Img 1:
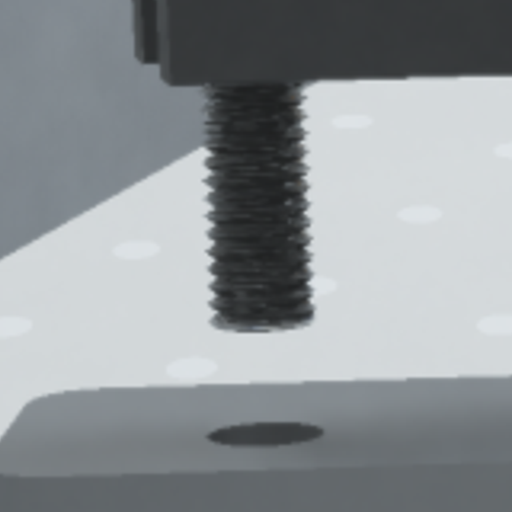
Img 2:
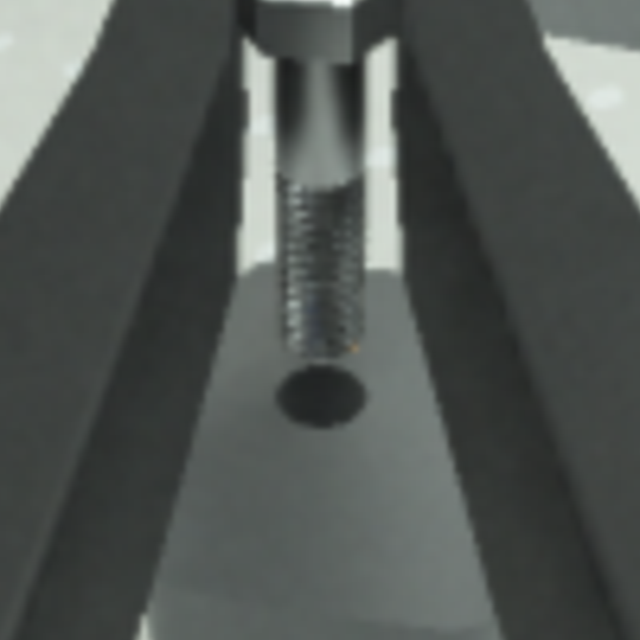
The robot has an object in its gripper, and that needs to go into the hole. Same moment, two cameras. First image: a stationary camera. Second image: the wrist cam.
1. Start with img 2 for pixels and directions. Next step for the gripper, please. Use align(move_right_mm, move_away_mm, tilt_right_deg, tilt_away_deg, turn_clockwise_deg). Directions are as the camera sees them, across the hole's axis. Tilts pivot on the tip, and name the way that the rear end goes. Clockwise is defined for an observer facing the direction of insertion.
align(0.0, 0.1, 0, 0, 0)
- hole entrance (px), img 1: (265, 434)
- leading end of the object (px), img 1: (263, 323)
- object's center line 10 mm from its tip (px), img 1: (257, 187)
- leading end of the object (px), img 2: (321, 334)
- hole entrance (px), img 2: (321, 395)
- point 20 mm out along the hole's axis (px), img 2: (321, 235)
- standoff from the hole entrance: 8 mm
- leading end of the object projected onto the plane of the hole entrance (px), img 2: (321, 396)
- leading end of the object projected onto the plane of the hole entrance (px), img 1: (267, 434)
